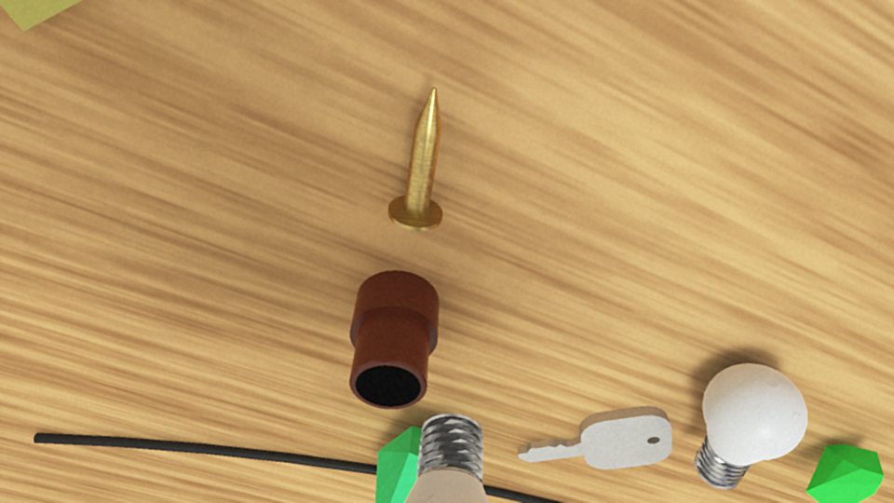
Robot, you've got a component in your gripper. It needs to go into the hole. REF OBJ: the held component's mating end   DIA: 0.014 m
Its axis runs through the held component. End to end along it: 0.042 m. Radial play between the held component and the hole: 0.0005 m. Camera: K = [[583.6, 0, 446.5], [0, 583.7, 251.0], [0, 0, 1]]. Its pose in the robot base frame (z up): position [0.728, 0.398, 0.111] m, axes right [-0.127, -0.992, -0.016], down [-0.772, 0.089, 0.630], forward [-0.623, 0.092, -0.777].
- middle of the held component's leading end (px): x=452, y=429
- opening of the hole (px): x=388, y=386
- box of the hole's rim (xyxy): [355, 365, 420, 406]
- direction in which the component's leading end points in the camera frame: [0.06, -0.63, 0.78]

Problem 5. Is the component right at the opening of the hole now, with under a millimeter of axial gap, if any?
no
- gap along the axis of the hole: 7.2 mm
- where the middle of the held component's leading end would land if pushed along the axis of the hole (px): x=452, y=402

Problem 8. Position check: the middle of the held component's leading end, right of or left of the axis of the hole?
right

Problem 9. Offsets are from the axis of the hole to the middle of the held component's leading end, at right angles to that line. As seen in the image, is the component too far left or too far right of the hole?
Too far right

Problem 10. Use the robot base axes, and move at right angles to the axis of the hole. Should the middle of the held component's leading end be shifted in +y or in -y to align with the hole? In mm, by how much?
+y, 13.9 mm

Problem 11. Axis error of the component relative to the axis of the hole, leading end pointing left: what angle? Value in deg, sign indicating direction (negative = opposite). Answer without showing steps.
-3

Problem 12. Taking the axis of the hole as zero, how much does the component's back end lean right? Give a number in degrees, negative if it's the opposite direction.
-3

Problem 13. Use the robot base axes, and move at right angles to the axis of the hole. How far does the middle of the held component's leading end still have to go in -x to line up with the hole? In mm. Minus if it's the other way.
-7.1

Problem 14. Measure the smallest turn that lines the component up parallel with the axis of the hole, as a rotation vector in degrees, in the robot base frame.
[3, 0, 0]

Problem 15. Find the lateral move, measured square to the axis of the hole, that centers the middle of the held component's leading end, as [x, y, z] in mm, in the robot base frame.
[7.1, 13.9, 0.0]

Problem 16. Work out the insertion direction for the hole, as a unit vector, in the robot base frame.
[0.00, 0.00, -1.00]

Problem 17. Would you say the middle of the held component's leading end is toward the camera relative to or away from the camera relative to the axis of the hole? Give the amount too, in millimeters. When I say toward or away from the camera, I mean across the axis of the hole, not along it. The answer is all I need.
away, 4.3 mm
